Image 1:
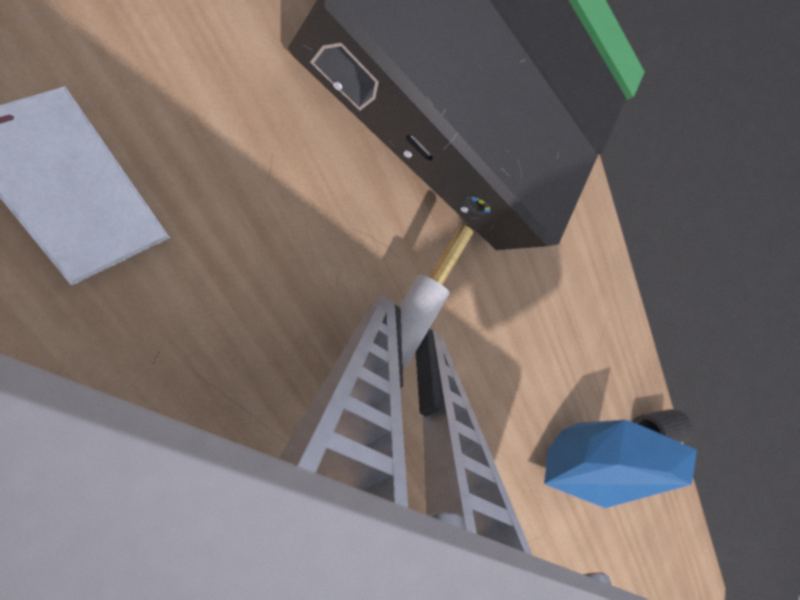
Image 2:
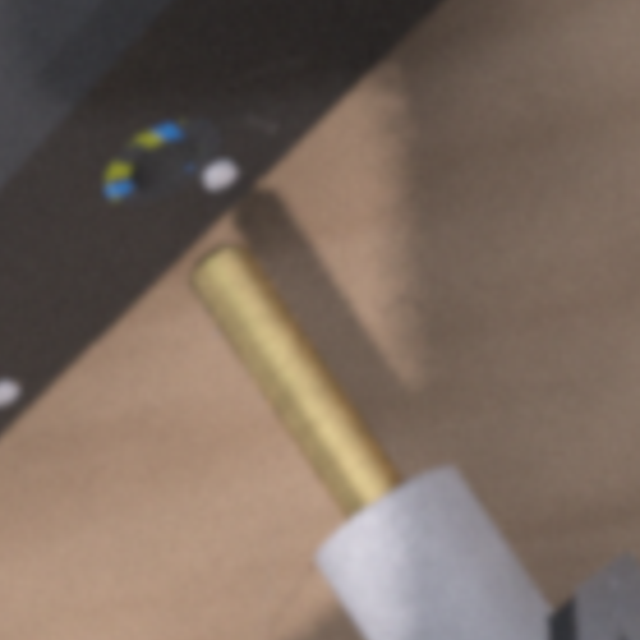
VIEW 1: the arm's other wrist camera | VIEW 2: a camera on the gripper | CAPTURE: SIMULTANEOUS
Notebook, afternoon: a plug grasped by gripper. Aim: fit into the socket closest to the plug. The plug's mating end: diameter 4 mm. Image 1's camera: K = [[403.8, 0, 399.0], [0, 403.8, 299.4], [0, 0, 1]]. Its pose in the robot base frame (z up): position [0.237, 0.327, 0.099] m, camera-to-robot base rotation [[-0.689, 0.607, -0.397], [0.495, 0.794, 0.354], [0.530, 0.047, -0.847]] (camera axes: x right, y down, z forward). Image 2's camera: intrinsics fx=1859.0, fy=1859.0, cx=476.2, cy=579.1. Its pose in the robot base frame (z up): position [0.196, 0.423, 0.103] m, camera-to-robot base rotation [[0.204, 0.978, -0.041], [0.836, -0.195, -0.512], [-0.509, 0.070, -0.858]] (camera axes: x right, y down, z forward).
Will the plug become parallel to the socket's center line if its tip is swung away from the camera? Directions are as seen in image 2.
yes
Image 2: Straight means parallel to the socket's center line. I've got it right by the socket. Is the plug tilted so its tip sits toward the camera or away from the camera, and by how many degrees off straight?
Tip toward the camera, 5.7°
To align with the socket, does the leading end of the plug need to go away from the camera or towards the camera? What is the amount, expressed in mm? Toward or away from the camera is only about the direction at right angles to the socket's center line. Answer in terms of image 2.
0.6 mm away
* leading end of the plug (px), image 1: (467, 227)
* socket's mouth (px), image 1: (477, 206)
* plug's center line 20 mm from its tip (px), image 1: (429, 291)
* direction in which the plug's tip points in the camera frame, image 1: [0.51, -0.85, 0.14]
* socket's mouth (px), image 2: (163, 162)
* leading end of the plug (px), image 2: (213, 258)
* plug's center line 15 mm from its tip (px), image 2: (356, 471)
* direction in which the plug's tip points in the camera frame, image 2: [-0.55, -0.82, 0.13]
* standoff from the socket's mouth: 7.2 mm
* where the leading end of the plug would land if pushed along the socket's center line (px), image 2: (156, 160)
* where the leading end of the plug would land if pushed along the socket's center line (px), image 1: (479, 205)
